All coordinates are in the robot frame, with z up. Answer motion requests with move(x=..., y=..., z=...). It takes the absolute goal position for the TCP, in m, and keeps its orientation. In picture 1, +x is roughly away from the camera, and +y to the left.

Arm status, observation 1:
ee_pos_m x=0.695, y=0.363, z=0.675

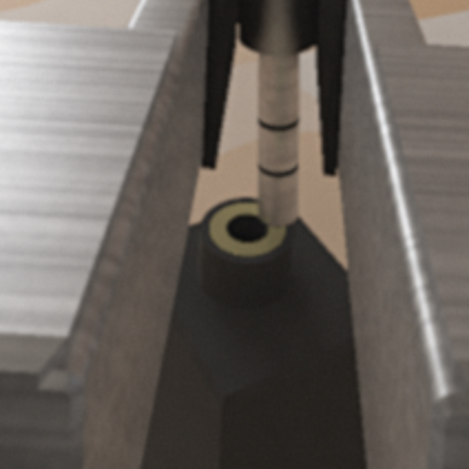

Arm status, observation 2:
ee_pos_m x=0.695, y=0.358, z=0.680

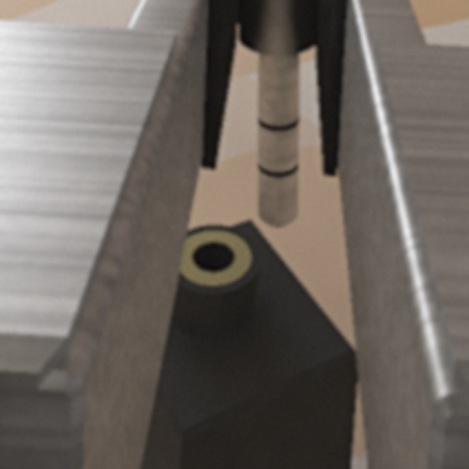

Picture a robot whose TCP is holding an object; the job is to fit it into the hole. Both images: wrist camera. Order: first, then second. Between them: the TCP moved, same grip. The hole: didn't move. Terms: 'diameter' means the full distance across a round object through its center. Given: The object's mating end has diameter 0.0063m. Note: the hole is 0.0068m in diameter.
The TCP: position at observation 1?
x=0.695, y=0.363, z=0.675
